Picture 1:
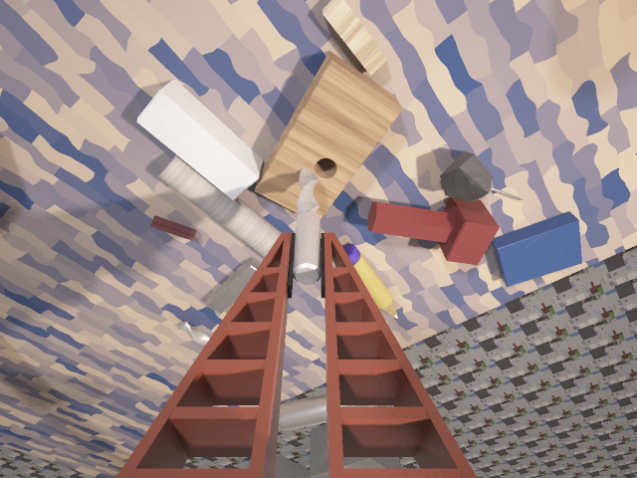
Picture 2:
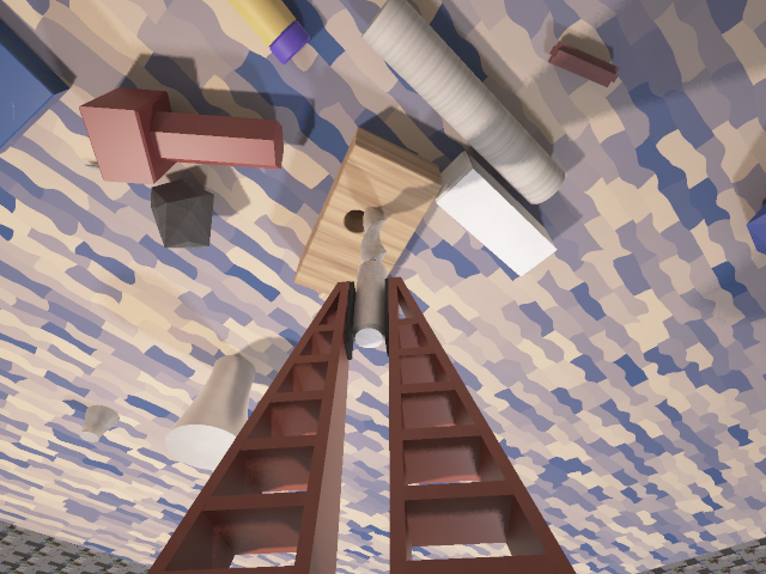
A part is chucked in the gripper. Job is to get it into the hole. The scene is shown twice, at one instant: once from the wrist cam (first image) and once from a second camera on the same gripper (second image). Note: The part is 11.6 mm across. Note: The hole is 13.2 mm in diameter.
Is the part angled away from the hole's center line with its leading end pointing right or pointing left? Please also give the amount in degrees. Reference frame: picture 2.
0°

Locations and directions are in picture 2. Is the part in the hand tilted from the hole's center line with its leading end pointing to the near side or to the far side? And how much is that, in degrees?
0°

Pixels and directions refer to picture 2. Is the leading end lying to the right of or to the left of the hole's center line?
Right

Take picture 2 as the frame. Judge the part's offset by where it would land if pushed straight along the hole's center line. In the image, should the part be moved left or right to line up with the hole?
Left

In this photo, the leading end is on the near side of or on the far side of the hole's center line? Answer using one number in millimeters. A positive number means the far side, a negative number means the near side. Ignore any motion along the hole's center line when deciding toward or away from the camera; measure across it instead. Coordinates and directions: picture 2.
-5.1

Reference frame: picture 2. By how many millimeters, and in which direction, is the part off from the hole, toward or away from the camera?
5.1 mm toward the camera
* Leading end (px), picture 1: (309, 174)
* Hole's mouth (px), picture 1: (325, 169)
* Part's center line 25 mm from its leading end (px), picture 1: (308, 195)
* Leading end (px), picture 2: (375, 214)
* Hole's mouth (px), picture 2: (356, 221)
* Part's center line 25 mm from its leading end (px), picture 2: (373, 240)
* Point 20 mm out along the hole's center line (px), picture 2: (354, 242)
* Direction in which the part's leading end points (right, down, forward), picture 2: [0.01, -0.60, 0.80]
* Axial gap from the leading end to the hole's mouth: 0.2 mm
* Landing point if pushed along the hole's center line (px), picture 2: (375, 214)
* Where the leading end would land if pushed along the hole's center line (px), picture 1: (309, 174)
